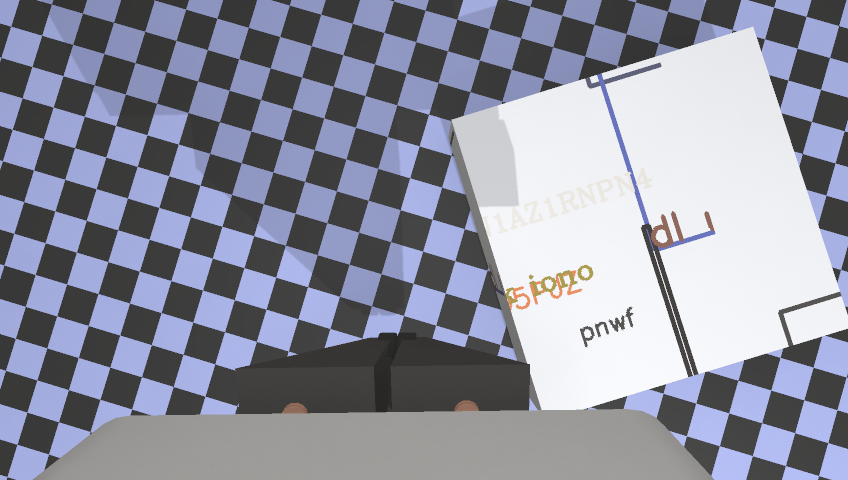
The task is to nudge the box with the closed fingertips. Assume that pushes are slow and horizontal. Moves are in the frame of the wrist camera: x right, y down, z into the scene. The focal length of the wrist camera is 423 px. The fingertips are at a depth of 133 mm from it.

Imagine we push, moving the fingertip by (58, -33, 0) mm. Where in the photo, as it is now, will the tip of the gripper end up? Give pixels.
(582, 252)

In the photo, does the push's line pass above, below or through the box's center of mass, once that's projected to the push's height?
Through it

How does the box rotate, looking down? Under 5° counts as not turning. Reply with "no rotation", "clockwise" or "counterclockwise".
no rotation
